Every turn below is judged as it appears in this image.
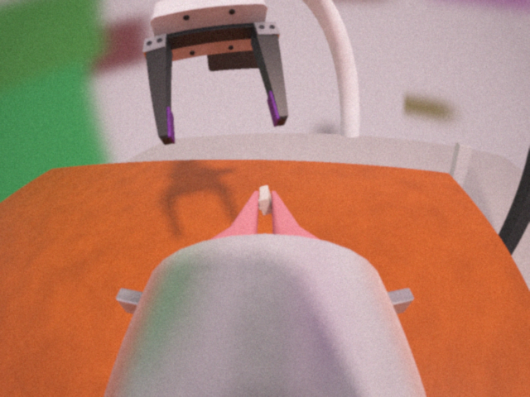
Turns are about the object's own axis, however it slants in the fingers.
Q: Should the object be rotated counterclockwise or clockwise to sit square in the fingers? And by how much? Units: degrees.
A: 17° clockwise
